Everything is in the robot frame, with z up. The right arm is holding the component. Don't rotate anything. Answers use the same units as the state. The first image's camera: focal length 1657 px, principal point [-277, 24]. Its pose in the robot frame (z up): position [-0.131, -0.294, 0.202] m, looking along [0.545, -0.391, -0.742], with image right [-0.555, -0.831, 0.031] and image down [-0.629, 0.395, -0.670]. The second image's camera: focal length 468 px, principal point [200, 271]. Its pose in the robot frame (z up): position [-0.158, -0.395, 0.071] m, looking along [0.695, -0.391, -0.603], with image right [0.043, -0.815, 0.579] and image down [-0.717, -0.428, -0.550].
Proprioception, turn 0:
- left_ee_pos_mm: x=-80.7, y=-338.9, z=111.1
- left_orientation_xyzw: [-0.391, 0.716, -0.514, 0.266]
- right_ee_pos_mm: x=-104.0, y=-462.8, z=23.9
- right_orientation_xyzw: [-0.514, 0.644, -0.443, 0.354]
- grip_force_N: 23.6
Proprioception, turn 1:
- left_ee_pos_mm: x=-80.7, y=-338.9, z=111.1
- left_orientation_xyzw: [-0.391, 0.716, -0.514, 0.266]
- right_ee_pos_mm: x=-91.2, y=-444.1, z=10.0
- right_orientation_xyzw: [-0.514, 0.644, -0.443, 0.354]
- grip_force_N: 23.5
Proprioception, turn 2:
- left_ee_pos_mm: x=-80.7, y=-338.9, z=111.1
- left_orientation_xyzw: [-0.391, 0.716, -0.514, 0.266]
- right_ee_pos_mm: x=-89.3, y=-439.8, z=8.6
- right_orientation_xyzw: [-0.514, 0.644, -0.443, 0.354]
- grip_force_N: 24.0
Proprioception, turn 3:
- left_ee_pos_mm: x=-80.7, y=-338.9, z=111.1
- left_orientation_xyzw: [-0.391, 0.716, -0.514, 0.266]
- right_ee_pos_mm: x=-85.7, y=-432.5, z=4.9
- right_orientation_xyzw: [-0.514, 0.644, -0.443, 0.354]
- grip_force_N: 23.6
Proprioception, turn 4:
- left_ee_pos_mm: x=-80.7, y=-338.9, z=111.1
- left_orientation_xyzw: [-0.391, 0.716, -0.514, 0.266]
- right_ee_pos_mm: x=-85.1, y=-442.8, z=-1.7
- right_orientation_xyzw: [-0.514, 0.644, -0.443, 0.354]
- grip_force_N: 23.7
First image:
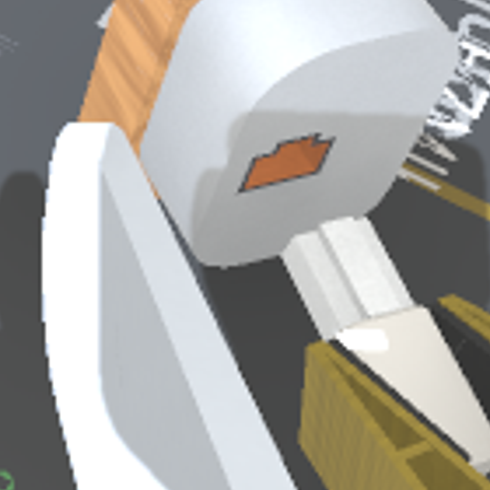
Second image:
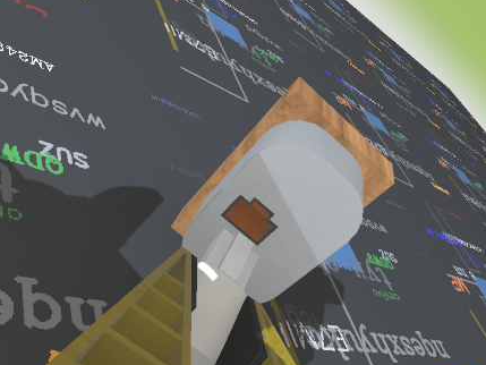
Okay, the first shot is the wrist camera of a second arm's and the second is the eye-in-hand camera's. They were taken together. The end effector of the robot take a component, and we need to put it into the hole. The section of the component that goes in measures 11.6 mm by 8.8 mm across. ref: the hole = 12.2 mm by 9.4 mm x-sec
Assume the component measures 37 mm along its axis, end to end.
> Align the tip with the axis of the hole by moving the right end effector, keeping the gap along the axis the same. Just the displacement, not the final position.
x=0.1, y=0.3, z=2.7
